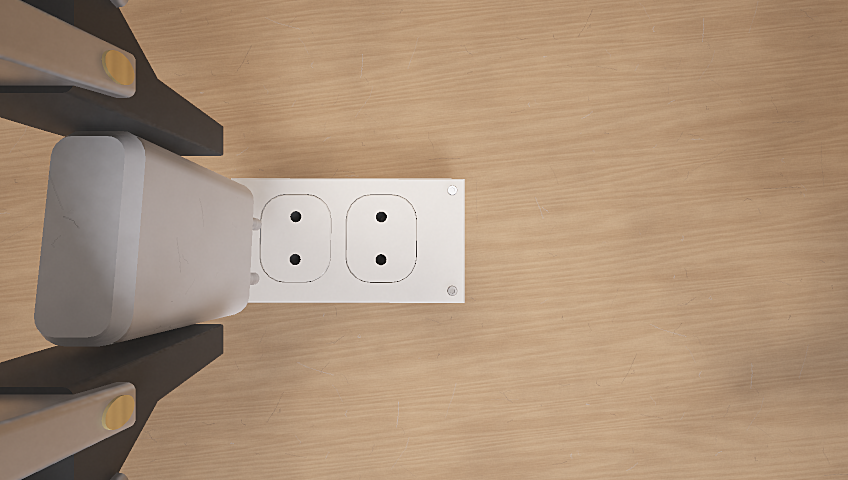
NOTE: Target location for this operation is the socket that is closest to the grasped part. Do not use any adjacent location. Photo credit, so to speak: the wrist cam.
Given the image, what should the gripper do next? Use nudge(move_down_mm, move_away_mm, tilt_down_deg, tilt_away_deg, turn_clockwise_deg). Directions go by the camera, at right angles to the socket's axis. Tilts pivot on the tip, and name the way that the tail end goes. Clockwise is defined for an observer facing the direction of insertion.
nudge(-6.0, -2.2, 3, 0, 0)

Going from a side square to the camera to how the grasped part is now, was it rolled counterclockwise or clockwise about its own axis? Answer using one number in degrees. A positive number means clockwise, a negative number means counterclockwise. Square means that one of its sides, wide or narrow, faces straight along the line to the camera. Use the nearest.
-5.8

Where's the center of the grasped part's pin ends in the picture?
(255, 251)

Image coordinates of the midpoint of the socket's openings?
(295, 238)

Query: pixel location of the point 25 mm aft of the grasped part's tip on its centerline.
(207, 246)

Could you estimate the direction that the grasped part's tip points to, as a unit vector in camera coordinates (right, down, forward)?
[0.00, 0.09, 1.00]

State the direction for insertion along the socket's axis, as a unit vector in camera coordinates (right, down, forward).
[0.00, 0.03, 1.00]

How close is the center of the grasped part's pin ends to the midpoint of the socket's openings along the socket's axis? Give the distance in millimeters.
29.0 mm

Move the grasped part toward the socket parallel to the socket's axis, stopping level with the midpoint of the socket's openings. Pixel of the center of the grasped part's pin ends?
(289, 251)

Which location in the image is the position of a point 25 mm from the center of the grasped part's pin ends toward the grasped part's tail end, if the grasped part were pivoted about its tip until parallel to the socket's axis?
(207, 251)
